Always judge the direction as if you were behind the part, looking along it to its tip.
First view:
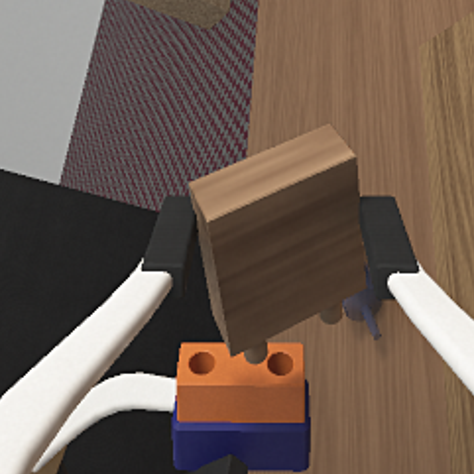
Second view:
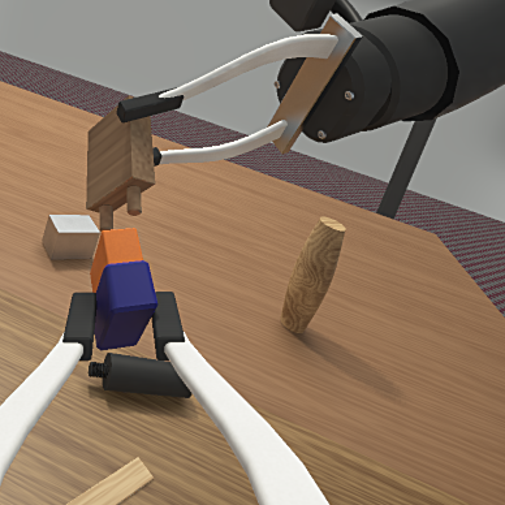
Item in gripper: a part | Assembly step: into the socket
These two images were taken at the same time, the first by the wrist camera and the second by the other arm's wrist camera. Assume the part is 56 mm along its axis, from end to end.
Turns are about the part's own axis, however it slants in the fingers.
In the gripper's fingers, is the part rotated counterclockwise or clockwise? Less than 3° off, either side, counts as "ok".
Counterclockwise
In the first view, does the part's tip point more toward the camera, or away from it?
Away
